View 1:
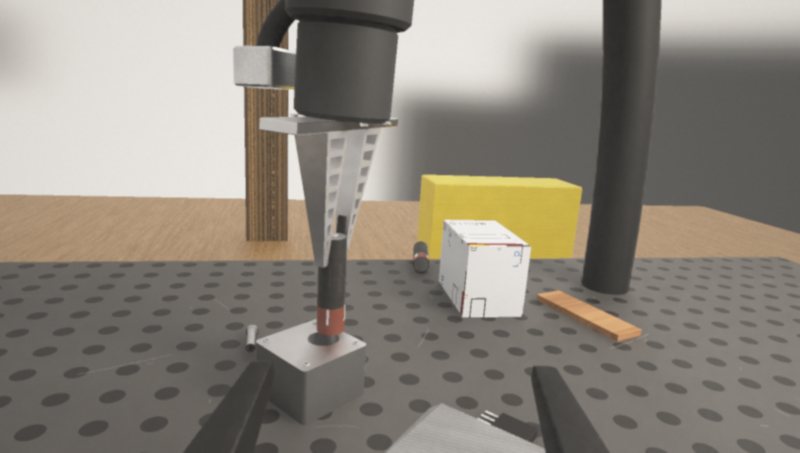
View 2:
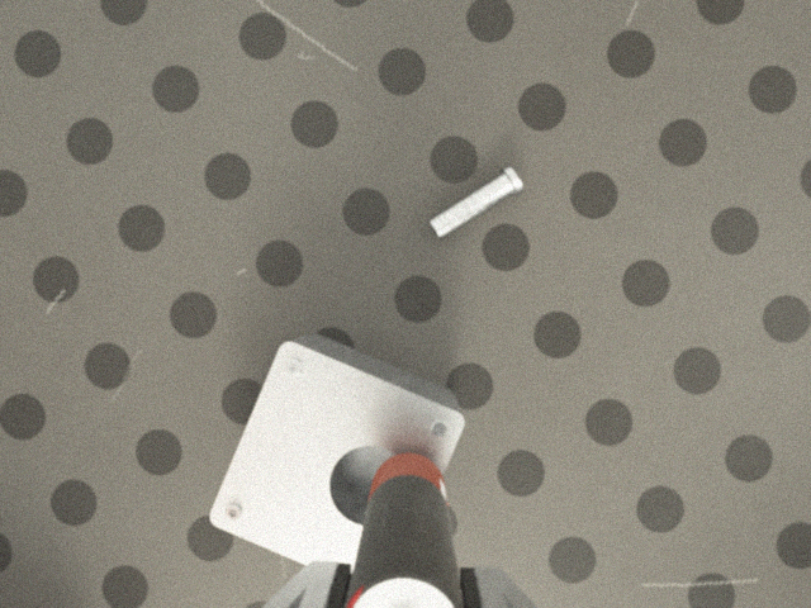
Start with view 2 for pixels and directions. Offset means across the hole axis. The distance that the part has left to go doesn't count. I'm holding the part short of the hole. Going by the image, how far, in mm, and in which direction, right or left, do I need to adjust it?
10 mm, left

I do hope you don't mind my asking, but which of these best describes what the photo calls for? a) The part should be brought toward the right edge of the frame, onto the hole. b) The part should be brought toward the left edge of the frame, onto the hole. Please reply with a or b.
b

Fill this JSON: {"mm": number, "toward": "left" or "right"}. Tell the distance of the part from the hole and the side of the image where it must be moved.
{"mm": 10, "toward": "left"}
